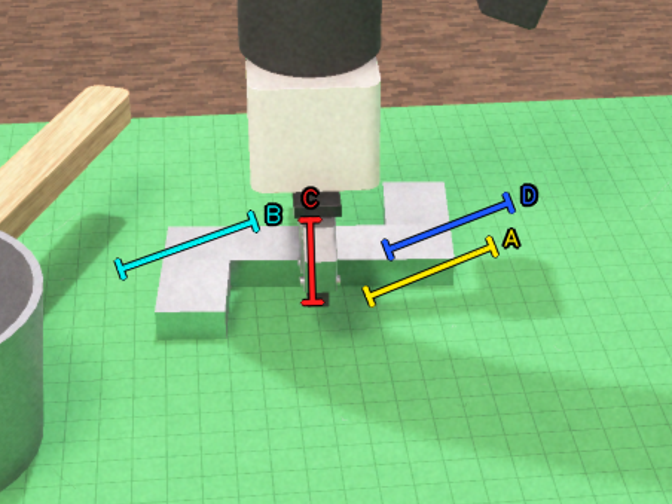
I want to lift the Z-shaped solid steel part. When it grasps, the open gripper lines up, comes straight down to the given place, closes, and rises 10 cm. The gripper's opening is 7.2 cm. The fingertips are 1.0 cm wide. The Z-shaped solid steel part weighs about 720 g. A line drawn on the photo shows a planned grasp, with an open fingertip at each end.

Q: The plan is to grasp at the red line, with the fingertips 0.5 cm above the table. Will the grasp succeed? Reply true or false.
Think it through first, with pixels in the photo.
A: Open fingertips: [310, 219] and [312, 302]
Way in: clear.
The fingers overlap it by 0.9 cm from their tips.
Width at the pads: 2.9 cm
Once gripped, the pads press on it head-on.
Weight: about 720 g
Center of mass: [309, 255], 0.1 cm horizontally from the middle of where it's gripped
The pads can hold that.
Answer: true
